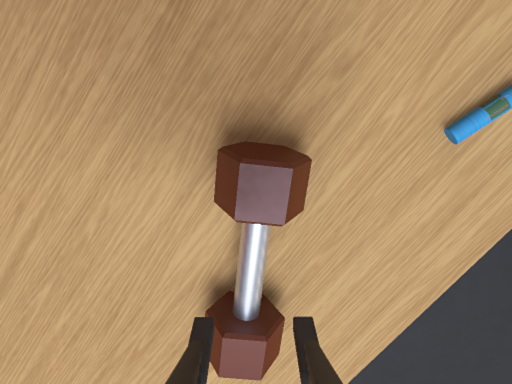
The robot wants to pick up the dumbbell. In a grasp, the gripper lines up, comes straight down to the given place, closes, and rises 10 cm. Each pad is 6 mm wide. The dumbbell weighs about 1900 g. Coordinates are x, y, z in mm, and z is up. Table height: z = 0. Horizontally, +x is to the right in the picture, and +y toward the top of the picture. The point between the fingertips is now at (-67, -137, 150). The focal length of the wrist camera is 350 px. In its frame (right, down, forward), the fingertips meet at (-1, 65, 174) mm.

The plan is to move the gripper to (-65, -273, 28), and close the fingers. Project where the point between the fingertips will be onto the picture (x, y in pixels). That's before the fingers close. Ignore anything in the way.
(256, 351)

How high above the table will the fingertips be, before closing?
28 mm

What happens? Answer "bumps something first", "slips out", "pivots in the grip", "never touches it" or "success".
bumps something first

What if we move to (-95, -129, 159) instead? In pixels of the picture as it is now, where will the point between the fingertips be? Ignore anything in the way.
(193, 322)
